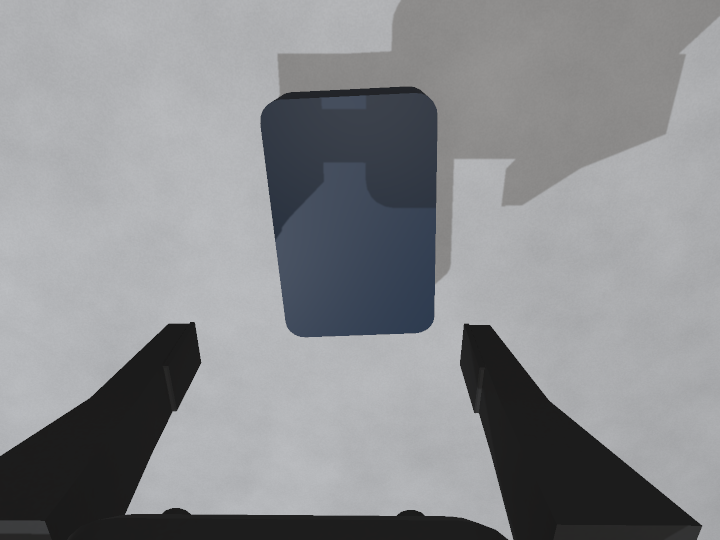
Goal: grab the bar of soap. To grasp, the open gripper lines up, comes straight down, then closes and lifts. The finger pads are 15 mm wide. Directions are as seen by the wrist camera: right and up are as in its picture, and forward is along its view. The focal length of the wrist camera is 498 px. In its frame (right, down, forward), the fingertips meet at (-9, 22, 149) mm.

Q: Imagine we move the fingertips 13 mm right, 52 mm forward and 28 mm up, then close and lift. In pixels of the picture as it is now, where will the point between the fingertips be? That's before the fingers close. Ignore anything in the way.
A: (368, 254)

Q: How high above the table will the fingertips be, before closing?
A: 9 mm

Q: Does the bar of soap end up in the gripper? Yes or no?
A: Yes
